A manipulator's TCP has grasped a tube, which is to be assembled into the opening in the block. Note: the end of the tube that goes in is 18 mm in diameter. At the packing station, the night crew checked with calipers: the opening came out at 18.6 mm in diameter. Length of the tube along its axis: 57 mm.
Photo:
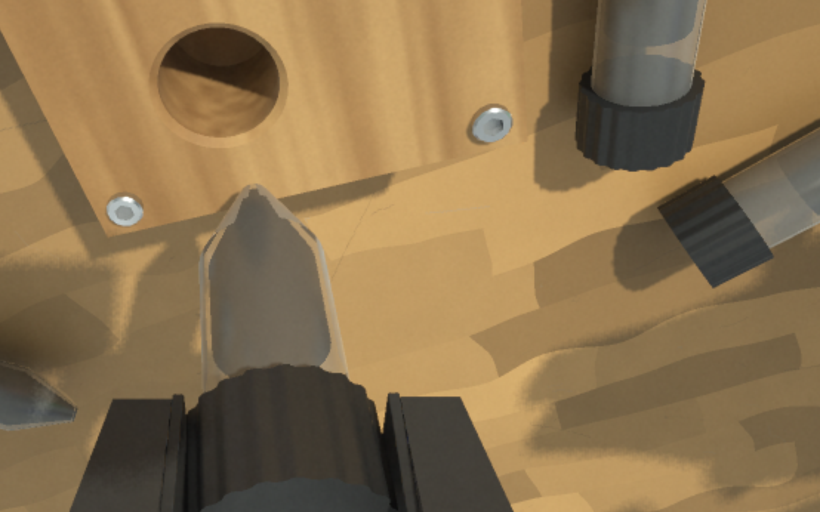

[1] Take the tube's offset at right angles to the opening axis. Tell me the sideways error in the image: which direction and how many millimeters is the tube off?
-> Right, 5.5 mm

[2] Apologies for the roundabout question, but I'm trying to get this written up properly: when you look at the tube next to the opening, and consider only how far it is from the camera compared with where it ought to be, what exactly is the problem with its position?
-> It's too far from the camera

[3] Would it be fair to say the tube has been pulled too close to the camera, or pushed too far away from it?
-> pushed

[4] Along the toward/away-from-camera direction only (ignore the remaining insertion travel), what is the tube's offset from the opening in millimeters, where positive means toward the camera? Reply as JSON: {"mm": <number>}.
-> {"mm": -15.1}

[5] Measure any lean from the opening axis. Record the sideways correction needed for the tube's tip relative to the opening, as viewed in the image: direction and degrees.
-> Right, 3°
